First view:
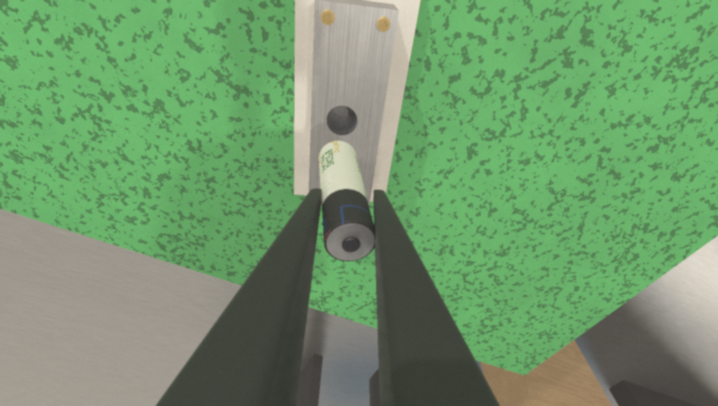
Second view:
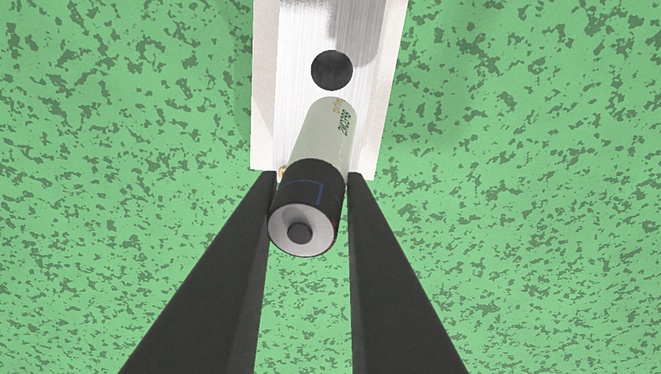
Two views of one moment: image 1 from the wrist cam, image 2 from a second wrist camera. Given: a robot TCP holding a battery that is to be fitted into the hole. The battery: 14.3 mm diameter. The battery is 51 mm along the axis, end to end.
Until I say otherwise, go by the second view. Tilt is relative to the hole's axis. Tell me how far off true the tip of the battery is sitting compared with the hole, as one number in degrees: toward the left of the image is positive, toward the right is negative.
-7°
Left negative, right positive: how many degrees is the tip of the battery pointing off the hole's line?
7°
